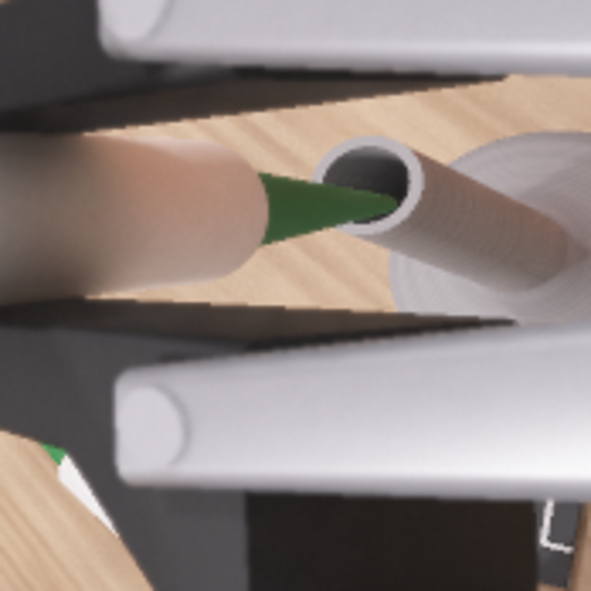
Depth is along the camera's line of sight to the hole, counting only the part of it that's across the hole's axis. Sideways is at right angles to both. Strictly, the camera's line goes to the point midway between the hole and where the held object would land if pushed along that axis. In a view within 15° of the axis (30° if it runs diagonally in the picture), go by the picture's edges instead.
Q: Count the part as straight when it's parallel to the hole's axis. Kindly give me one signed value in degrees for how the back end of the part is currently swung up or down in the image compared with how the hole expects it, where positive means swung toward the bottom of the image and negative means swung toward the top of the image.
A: +9°
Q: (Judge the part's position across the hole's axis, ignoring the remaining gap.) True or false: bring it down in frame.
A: False
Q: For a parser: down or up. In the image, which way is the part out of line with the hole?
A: down
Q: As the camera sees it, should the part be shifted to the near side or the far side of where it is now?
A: the far side
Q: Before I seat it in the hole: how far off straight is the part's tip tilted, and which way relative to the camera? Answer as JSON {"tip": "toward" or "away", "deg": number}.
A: {"tip": "away", "deg": 8}
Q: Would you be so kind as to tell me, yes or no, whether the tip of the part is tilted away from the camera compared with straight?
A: Yes
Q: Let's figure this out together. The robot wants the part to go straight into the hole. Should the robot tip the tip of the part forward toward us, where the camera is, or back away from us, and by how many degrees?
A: Forward toward us, 8 degrees.
